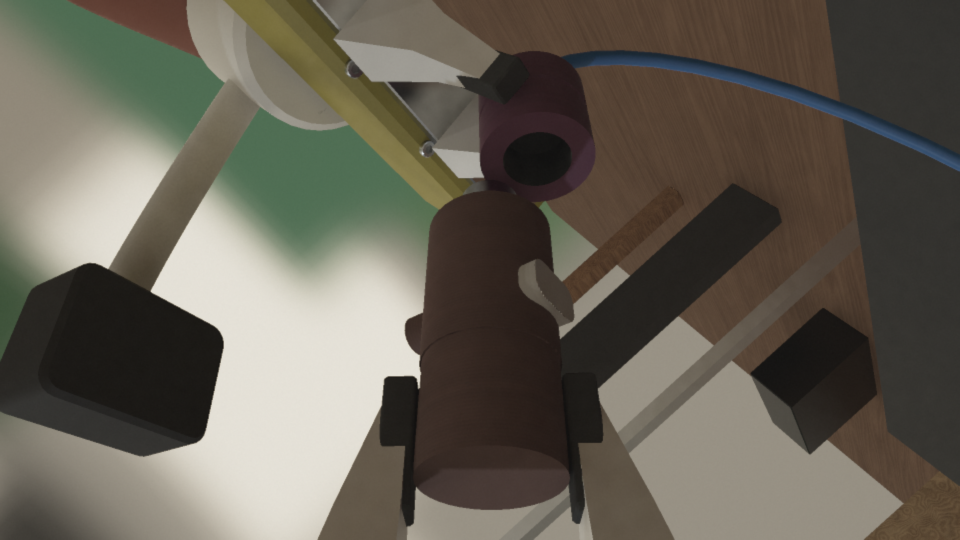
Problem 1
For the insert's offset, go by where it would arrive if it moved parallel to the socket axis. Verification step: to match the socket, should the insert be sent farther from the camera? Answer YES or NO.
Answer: NO

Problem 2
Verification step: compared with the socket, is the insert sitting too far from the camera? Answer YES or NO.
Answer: YES

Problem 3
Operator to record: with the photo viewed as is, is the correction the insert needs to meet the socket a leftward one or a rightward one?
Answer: Rightward

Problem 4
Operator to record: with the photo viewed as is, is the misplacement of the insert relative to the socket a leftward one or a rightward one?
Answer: Leftward
